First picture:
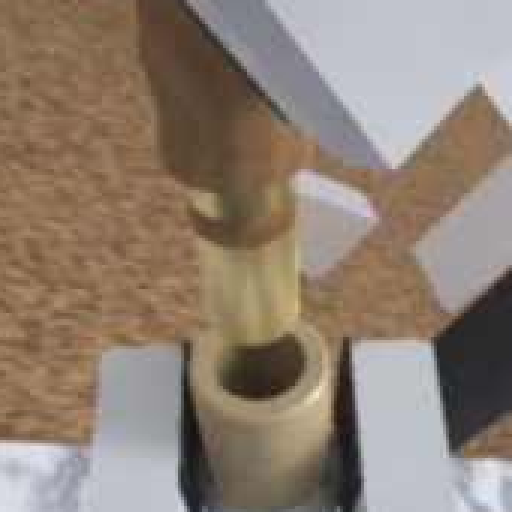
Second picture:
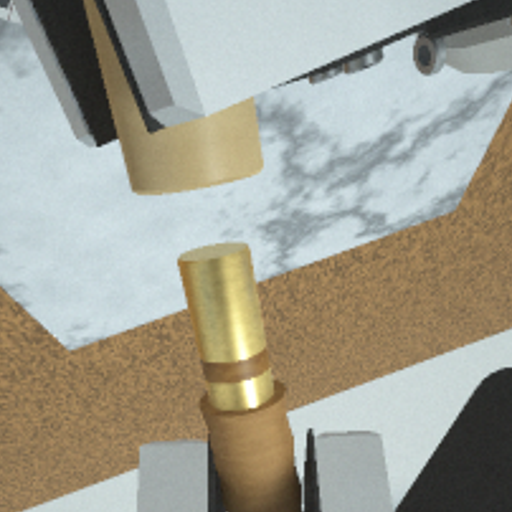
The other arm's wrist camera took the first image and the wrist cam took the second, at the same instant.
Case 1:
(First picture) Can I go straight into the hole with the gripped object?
Yes. It's lined up and straight, so guide it straight in.
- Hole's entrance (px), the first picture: [258, 361]
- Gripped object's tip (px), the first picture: [253, 312]
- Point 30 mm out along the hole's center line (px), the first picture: [223, 14]
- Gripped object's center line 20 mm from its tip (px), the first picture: [230, 80]
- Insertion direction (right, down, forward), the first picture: [0.05, 0.62, 0.78]
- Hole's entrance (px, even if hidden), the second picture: [198, 182]
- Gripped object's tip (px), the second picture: [212, 251]
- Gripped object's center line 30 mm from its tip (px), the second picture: [263, 501]
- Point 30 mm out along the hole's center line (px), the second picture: [254, 458]
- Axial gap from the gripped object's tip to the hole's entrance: 6.2 mm
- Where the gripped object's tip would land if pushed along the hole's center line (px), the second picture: [199, 182]
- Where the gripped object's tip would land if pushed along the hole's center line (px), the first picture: [258, 361]
